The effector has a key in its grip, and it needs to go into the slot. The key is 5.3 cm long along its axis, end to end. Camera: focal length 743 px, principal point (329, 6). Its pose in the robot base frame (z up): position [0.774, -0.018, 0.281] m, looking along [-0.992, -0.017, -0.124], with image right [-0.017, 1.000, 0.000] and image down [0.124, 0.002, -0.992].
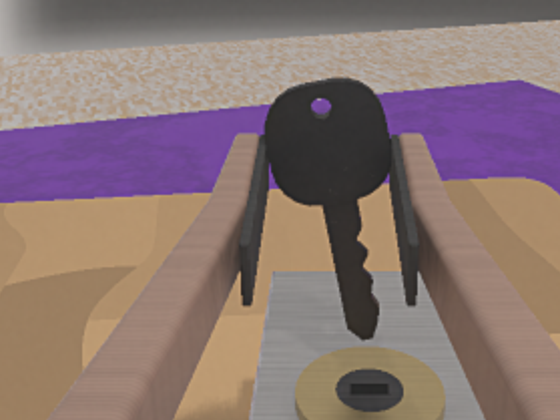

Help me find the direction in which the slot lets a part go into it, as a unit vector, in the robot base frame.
[0.00, 0.00, -1.00]
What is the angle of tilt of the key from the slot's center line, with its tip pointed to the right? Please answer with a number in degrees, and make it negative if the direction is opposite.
11
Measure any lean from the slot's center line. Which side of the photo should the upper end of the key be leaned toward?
The right.
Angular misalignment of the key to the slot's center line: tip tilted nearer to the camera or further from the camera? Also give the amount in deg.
Nearer, 1°
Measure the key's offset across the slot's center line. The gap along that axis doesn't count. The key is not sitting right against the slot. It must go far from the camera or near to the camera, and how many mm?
Near to the camera, by 7 mm.
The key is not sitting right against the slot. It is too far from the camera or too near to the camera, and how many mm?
Too far from the camera, by 7 mm.
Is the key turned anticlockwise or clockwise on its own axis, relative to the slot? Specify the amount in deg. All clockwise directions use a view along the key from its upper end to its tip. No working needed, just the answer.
0°
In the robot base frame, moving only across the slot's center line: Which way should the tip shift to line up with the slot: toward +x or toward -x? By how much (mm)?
+x, 7 mm
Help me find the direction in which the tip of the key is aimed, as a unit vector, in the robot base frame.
[0.03, 0.19, -0.98]
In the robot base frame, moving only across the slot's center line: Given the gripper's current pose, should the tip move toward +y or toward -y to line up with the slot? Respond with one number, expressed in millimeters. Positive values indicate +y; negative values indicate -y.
0
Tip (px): (367, 335)
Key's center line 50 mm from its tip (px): (319, 97)
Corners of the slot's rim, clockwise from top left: (349, 384), (388, 384), (389, 394), (350, 394)
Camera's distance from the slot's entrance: 16.3 cm
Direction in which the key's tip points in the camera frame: [0.19, 0.98, 0.09]
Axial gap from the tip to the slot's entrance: 7 mm
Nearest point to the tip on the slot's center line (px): (369, 355)
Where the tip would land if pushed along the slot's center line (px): (367, 368)
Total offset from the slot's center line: 7 mm
